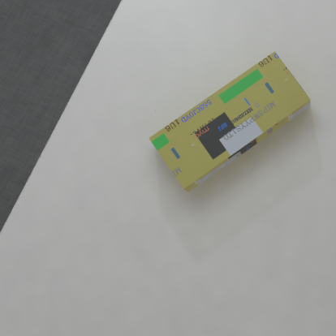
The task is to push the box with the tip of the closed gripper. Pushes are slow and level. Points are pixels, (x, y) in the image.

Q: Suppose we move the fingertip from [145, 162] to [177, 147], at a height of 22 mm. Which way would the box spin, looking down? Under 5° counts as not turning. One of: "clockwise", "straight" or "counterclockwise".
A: straight
